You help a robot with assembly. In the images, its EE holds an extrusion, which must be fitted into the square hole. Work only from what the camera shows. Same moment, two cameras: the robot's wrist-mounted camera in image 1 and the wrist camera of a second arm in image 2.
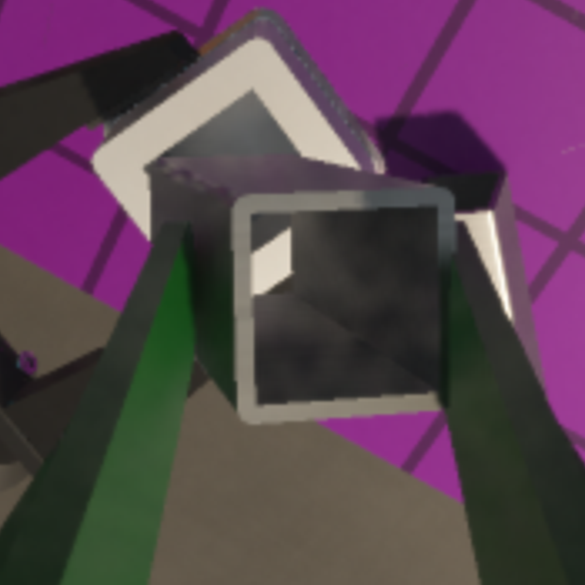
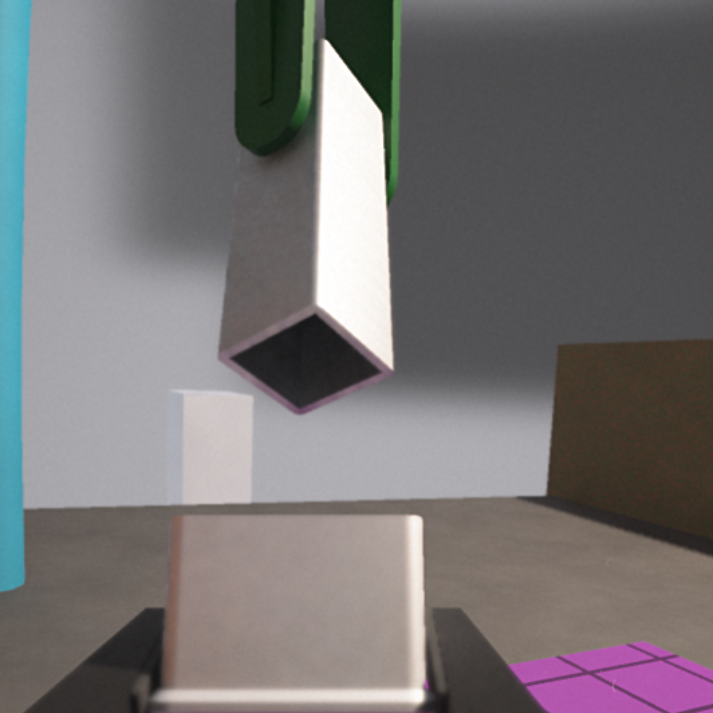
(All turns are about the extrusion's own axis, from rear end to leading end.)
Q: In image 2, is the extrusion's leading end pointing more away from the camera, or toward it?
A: Toward
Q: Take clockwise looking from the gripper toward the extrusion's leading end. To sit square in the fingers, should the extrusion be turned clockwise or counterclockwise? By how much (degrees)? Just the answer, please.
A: 1° clockwise
